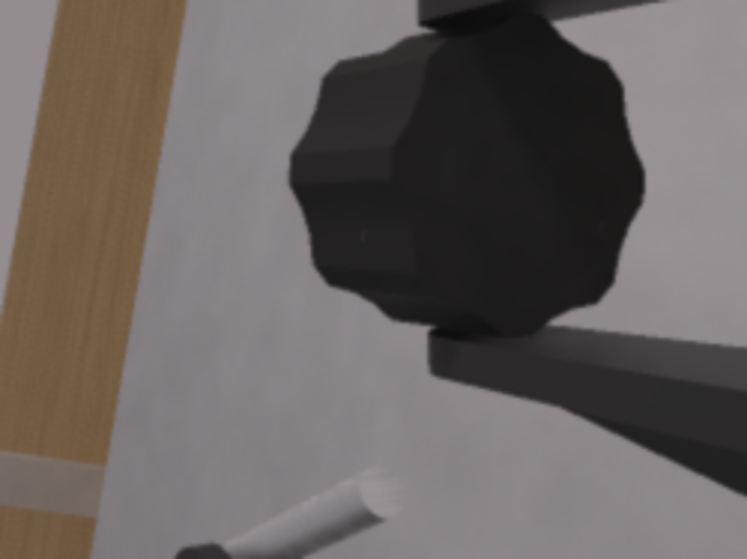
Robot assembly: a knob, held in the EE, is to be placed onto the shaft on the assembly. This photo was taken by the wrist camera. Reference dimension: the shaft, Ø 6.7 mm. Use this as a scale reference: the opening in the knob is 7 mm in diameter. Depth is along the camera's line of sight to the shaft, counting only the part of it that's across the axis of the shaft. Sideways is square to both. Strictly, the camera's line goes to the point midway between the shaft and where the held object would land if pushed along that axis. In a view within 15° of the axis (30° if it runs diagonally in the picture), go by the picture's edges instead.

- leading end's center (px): (408, 179)
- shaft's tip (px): (382, 492)
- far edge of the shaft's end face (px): (398, 479)
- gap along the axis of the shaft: 26.1 mm
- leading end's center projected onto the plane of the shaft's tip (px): (299, 273)
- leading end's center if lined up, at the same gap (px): (517, 426)
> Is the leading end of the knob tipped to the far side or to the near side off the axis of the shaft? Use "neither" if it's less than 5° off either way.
far side
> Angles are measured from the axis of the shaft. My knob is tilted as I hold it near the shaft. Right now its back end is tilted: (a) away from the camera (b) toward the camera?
b
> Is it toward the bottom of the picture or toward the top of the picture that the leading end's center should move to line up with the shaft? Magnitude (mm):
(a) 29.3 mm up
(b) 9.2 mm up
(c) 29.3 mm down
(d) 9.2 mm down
c
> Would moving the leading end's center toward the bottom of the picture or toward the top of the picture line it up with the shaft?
down
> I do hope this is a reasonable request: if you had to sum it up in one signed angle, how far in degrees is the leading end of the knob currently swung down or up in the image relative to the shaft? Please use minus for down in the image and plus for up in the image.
+26°
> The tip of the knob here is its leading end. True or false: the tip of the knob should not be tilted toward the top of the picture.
True
